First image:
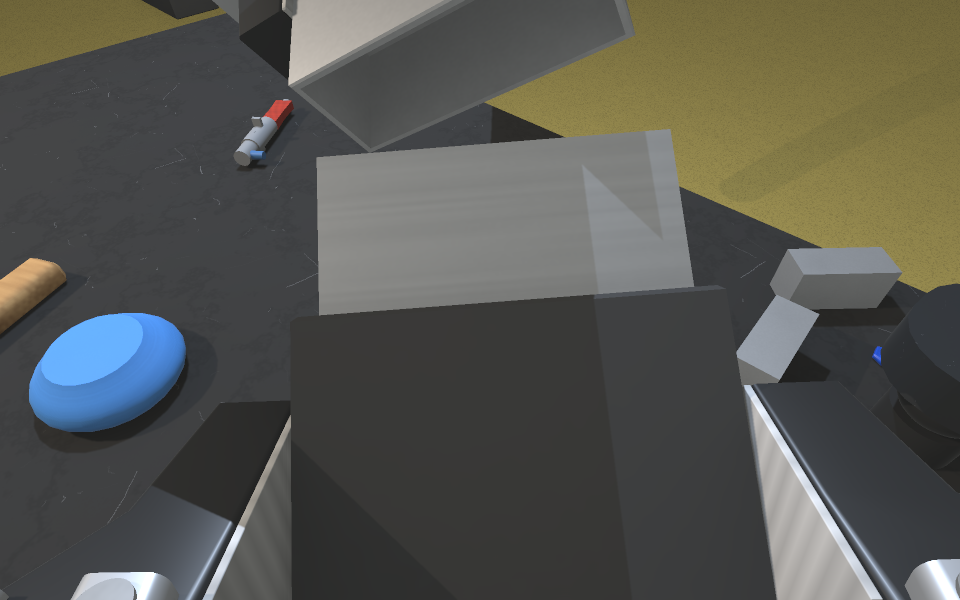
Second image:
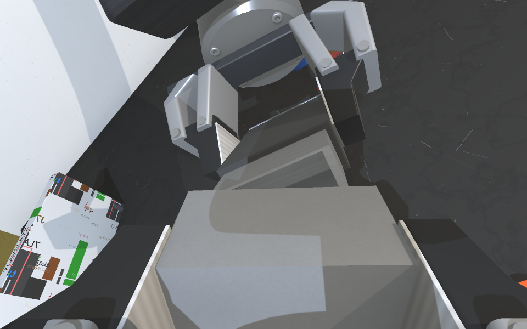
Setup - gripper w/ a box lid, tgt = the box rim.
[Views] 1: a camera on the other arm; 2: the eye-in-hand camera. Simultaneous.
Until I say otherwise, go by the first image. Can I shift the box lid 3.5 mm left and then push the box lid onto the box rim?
Not yet. That move goes the wrong way. Tilt the box lid's back end 11.2 deg to the near side, pivoting on its leading end. Turn it 25.2 deg counterclockwise, as seen from its back end. Shift the box lid 3.5 mm right. Then guide it straight on.
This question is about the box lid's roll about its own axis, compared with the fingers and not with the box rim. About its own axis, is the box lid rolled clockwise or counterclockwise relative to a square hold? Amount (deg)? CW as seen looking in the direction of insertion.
0.0 deg
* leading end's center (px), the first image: [458, 62]
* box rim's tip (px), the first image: [492, 170]
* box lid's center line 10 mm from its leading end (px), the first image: [453, 10]
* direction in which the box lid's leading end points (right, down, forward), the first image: [0.09, 0.92, -0.37]
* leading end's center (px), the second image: [281, 216]
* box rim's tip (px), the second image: [275, 192]
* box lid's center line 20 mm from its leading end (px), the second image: [283, 281]
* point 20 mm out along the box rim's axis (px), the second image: [267, 227]
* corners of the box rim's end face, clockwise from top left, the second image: [208, 196], [328, 144], [349, 187], [230, 233]
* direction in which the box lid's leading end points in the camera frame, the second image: [0.03, -0.49, 0.87]
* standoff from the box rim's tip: 16.6 mm
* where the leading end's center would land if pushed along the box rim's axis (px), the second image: [286, 189]
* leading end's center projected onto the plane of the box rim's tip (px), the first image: [466, 173]
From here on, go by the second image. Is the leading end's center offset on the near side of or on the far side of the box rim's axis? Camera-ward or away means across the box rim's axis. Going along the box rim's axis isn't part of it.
near side
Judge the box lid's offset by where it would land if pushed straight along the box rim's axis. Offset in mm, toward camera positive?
1.7 mm
